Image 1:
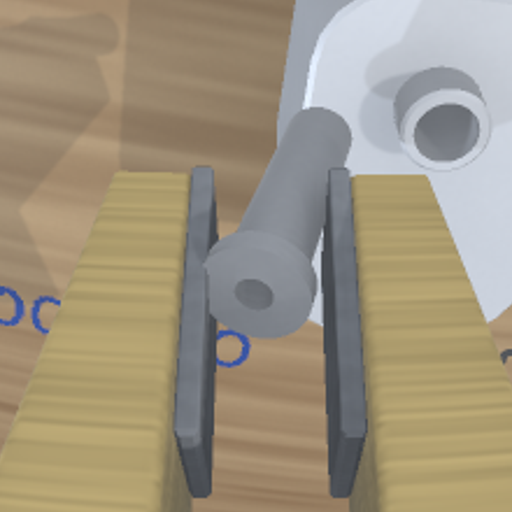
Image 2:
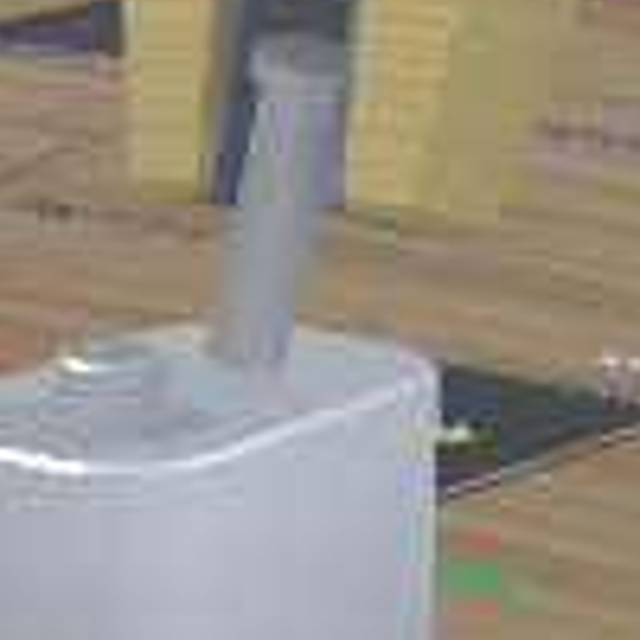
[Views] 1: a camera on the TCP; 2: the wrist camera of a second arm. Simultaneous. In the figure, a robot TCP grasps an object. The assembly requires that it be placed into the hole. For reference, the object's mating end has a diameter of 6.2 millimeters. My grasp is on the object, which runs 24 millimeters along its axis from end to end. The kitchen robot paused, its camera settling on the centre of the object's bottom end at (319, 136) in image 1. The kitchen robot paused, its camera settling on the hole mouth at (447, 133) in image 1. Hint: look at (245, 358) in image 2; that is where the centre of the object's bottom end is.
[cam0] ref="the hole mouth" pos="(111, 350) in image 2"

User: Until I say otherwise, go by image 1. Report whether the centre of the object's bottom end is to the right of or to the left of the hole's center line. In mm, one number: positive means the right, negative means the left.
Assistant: -11.9
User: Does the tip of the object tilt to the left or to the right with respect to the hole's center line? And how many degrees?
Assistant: 13° right
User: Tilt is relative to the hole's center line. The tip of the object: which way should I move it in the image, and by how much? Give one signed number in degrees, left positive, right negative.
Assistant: 13°
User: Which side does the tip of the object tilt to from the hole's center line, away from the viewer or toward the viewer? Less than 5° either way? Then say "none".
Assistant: none
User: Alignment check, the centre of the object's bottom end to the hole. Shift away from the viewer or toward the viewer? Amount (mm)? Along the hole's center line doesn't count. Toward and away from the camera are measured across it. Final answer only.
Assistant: 3.3 mm away
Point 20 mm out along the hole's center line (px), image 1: (490, 260)
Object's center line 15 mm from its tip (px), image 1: (282, 226)
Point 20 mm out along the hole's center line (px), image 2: (108, 89)
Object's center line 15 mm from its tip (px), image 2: (286, 169)
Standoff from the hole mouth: 0.9 mm
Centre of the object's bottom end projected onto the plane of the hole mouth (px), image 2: (245, 369)
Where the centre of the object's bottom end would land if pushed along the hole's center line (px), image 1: (318, 131)
